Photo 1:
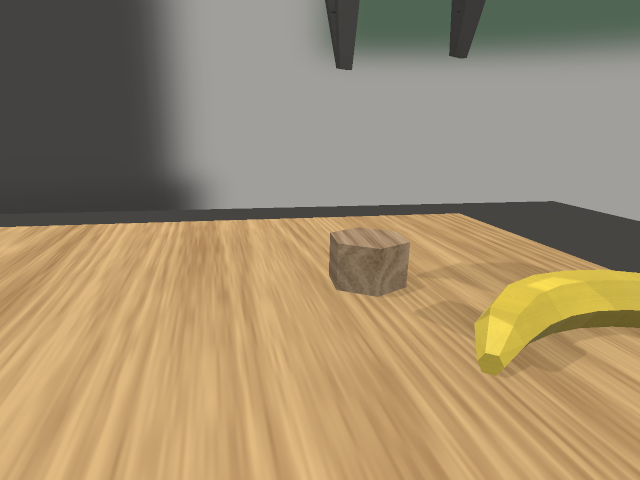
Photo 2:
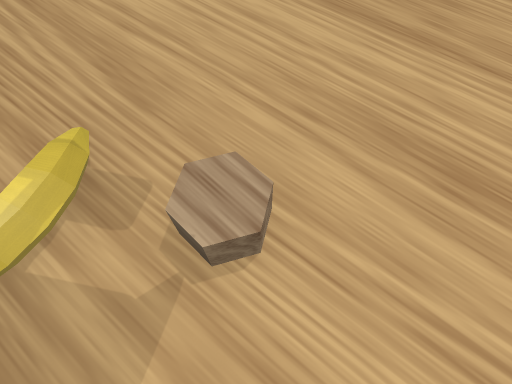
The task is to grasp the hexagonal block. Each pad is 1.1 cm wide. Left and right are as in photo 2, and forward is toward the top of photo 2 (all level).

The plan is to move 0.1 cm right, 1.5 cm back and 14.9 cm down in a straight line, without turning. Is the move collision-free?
No.
